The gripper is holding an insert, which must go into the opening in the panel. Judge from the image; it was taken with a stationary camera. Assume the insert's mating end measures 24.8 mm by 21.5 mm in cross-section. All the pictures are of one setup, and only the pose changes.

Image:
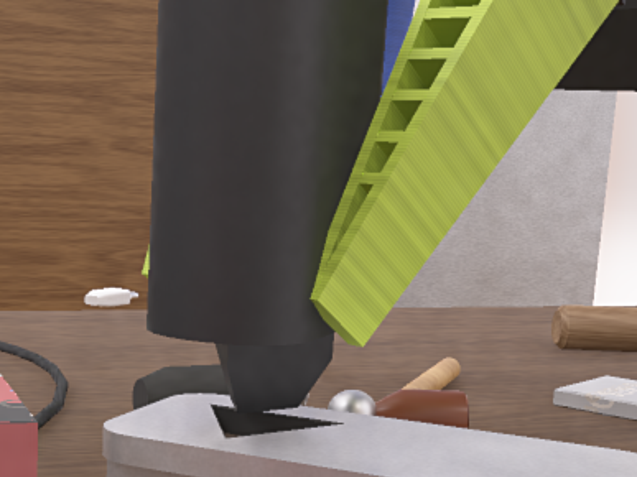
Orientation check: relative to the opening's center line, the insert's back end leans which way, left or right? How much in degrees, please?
0.0°
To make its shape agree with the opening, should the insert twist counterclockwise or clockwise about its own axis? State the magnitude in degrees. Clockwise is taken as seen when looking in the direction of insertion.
0.6° counterclockwise
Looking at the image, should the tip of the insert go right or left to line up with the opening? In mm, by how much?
1.1 mm right
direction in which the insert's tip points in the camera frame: [-0.04, 0.98, 0.21]

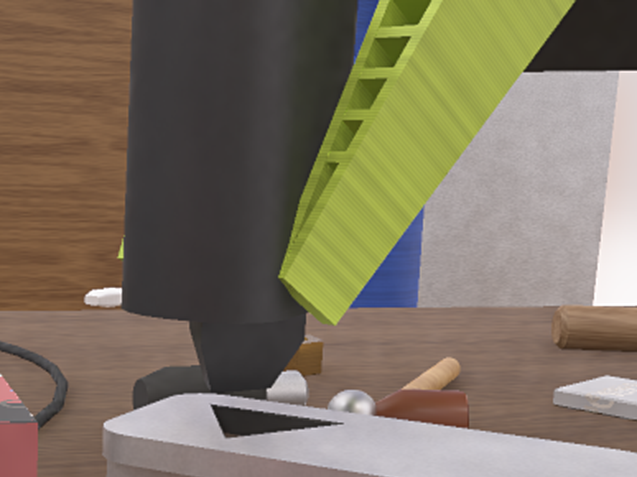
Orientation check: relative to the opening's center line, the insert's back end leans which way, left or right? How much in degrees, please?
0.2° right
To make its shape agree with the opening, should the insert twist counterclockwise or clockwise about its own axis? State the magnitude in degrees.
0.7° clockwise
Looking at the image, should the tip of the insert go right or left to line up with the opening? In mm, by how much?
6.5 mm right
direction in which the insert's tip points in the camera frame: [-0.04, 0.98, 0.20]

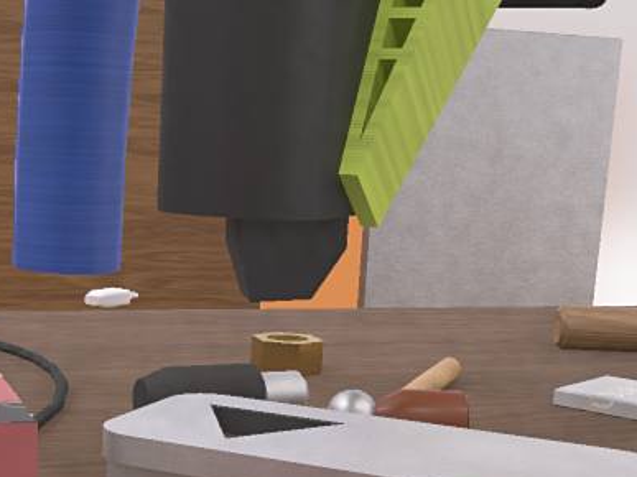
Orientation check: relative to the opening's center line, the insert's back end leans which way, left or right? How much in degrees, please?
0.0°
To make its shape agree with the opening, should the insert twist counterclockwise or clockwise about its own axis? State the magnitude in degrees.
0.0°
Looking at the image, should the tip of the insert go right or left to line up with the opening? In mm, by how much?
0.0 mm
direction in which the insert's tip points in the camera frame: [-0.04, 0.98, 0.21]

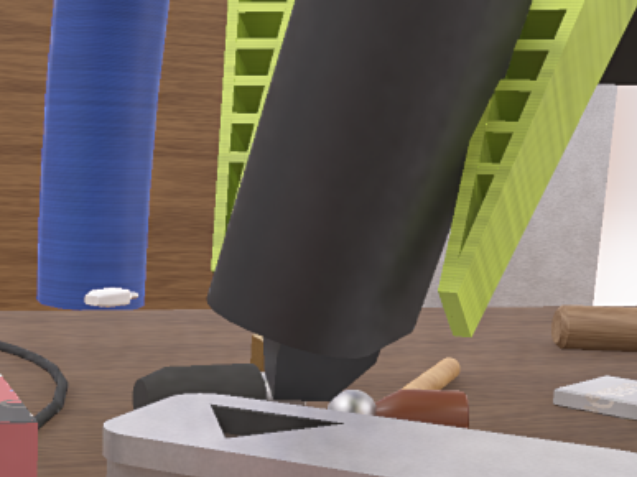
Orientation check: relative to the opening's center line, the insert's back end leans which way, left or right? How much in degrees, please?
13.9° right
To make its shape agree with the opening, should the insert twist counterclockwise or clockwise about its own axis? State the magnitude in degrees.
0.0°
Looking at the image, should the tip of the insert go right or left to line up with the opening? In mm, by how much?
5.2 mm left
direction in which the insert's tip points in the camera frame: [-0.26, 0.90, 0.33]

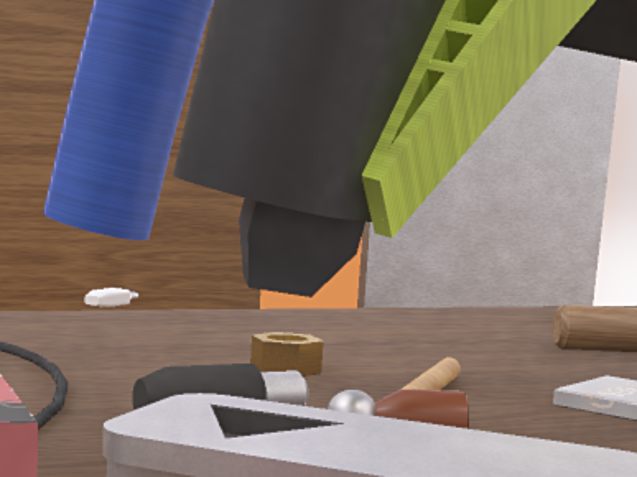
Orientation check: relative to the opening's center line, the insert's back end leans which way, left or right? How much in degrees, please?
11.2° right
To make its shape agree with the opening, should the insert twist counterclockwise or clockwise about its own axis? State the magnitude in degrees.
2.9° counterclockwise
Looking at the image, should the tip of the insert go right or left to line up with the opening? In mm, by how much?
0.1 mm right
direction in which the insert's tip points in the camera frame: [-0.23, 0.95, 0.22]
